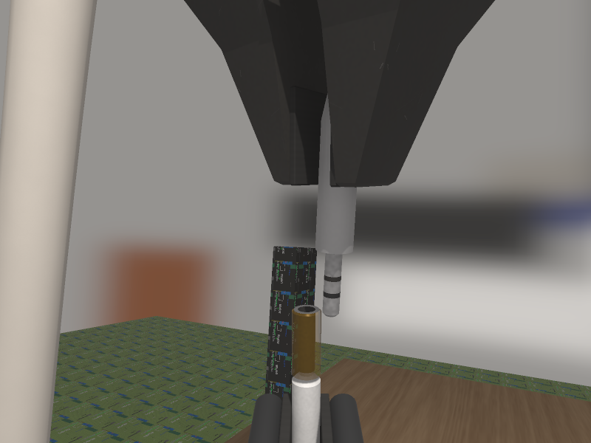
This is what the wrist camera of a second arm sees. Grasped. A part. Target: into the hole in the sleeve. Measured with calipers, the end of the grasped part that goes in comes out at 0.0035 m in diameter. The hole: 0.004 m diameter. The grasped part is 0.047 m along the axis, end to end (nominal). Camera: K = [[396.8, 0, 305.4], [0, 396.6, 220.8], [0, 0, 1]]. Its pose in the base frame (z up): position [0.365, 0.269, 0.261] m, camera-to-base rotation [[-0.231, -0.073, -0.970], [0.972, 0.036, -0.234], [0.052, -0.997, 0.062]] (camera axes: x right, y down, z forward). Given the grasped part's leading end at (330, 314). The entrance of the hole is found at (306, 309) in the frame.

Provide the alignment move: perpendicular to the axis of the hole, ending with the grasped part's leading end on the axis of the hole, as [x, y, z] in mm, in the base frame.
[-3.6, -6.1, 0.7]
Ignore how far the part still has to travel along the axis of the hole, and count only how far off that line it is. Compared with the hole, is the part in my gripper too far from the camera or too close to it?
It's too close to the camera.
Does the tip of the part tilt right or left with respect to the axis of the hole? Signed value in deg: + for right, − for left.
-2
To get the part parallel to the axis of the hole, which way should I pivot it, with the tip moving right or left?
Right
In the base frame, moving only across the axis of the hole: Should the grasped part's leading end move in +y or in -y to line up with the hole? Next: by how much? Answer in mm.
6.1 mm -y
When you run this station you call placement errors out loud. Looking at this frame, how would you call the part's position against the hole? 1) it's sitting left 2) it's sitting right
2
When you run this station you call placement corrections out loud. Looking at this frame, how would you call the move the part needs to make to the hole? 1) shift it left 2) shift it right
1
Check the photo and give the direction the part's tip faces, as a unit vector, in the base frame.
[-0.22, -0.04, -0.98]
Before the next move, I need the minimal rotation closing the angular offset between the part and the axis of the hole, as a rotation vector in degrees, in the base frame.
[2, -1, 0]
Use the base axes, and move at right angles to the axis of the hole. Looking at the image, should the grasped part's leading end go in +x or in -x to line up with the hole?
-x
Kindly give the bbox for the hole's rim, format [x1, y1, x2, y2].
[297, 306, 315, 312]
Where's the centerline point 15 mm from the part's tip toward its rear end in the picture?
(334, 244)
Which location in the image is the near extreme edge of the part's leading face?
(330, 317)
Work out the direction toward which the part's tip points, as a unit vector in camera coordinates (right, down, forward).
[-0.04, 0.99, 0.16]
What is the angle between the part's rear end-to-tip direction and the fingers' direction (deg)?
3
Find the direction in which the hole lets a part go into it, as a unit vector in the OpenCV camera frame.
[-0.01, 0.99, 0.13]
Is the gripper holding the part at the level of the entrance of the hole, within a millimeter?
Yes
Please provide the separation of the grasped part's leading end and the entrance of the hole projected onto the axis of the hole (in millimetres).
0.7
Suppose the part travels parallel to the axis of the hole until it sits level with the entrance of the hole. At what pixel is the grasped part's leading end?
(330, 317)
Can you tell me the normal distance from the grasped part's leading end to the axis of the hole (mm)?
7.1
